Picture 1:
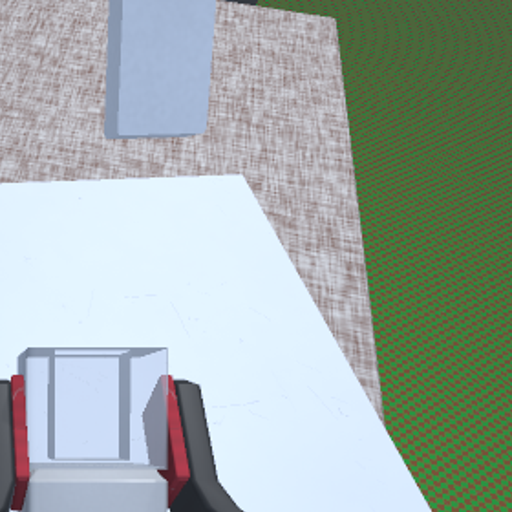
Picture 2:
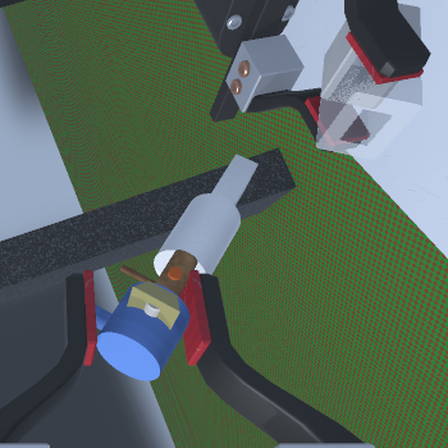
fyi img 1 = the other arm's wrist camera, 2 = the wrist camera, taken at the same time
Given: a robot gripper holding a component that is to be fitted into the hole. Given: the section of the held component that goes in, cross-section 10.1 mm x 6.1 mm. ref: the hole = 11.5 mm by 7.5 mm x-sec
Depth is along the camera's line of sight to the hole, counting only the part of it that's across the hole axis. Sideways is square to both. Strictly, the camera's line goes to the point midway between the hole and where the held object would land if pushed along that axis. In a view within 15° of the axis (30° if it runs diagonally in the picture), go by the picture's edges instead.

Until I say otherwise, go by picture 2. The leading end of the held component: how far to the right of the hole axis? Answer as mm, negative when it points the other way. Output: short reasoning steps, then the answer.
Tip at (241, 171), hole at (365, 128)
Gap along the axis ≈ 22.3 mm
Pushed straight in, it lands at (251, 109)
Its miss has a component of 116.9 px left
Scale that way ≈ 4.11 px/mm
Offset = 116.9 / 4.11 = 28.4 mm
Answer: -28.4
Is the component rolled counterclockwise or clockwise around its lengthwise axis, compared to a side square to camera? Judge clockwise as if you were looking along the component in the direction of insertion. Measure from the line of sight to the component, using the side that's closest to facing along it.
Counterclockwise
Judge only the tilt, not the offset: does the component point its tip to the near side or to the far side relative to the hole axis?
Far side
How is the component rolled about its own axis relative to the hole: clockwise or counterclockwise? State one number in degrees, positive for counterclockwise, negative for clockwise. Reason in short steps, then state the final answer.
Across its tip, its midline runs from (230, 167) to (251, 176)
Matched to the hole, that would run from (230, 166) to (251, 176)
So it's rolled about 2° counterclockwise
Answer: +2
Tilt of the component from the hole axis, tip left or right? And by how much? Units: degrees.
15° right
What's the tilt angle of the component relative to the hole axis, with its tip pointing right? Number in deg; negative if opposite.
+15
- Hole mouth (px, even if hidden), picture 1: (88, 352)
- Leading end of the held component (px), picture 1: (153, 136)
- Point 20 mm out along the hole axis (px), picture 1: (88, 225)
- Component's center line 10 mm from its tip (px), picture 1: (158, 40)
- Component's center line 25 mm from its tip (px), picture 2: (199, 239)
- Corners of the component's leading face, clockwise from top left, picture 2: (236, 154), (258, 163), (245, 188), (225, 179)
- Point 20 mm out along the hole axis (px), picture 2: (362, 187)
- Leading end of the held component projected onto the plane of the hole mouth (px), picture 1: (152, 327)
